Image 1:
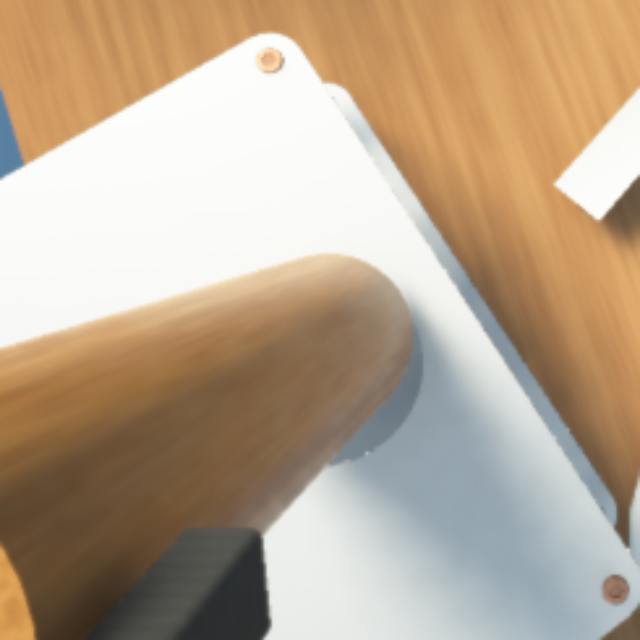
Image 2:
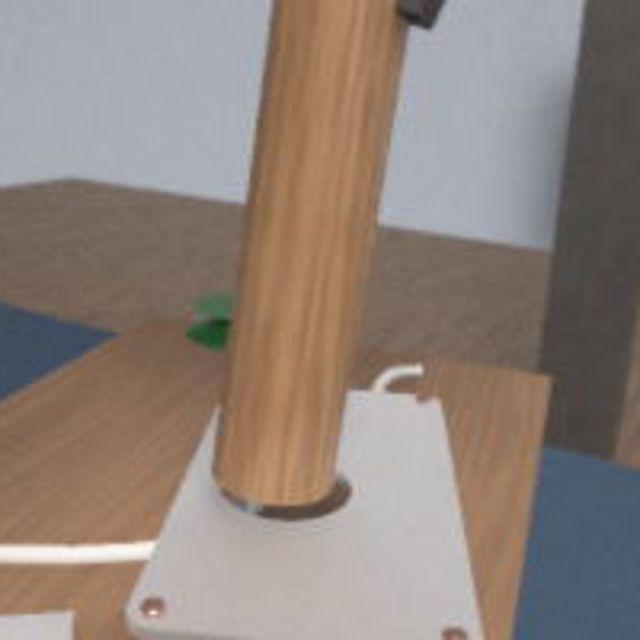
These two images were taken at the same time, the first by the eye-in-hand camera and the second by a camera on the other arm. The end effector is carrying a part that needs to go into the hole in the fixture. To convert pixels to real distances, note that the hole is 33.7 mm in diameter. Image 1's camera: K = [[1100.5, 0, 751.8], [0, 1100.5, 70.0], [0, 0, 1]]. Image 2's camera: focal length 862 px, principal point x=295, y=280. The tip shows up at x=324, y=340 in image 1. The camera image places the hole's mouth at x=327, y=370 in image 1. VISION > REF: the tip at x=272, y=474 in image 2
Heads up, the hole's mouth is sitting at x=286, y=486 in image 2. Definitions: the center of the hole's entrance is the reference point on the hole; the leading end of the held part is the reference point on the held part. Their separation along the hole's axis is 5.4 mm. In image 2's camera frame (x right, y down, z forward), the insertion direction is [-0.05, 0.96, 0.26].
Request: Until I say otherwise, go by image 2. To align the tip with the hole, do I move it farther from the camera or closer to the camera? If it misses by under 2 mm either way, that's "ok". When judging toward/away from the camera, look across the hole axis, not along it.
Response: Farther
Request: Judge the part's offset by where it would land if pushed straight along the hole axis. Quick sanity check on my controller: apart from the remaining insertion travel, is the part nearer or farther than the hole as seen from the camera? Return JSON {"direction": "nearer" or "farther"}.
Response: {"direction": "nearer"}
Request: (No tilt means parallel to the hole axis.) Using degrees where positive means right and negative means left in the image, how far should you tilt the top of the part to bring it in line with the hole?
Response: -5°
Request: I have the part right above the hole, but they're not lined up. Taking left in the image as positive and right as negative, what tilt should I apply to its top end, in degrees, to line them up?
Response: 5°
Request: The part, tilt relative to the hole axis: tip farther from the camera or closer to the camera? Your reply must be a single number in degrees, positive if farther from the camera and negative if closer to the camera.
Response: -1
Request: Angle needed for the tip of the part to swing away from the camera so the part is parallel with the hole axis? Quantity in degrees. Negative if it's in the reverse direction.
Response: 1
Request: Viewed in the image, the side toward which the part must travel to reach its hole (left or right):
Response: Right
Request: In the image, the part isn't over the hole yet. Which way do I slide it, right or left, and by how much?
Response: Right, 4 mm
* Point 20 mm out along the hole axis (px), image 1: x=306, y=381
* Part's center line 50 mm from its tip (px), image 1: x=233, y=397
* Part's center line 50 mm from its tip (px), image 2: x=300, y=282
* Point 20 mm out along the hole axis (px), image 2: x=289, y=414
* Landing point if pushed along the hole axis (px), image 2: x=271, y=494
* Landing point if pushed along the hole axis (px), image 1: x=329, y=338
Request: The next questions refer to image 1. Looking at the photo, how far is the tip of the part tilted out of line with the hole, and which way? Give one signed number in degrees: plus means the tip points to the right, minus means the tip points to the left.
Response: 3°
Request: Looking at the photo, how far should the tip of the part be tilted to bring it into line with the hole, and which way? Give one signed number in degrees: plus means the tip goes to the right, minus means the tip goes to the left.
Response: -3°
